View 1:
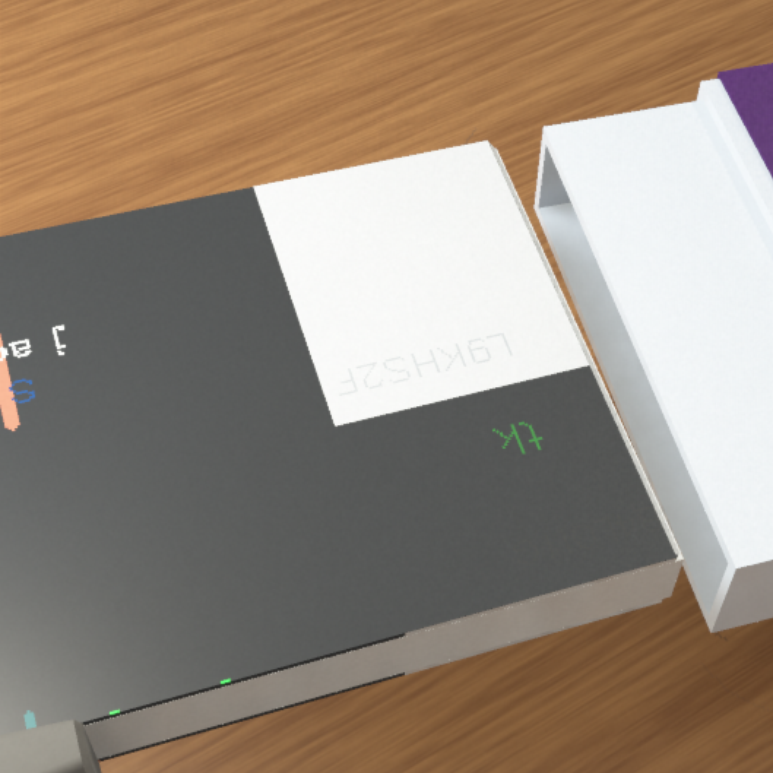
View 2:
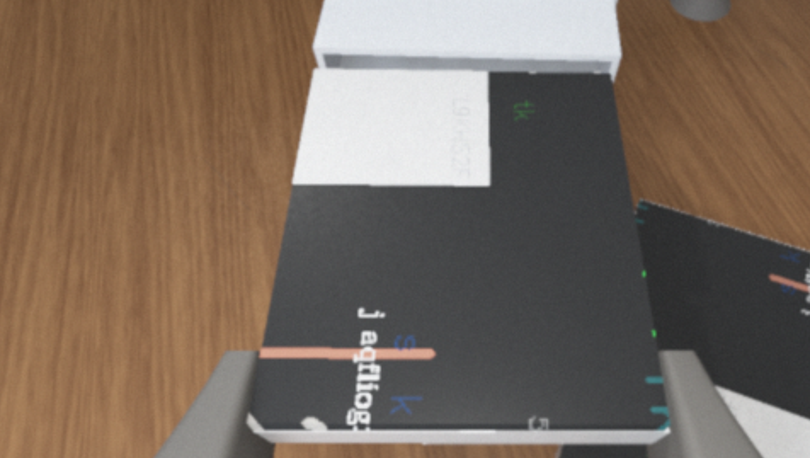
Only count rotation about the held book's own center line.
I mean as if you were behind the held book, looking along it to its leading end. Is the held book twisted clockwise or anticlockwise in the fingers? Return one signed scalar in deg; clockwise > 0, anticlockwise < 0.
0.9
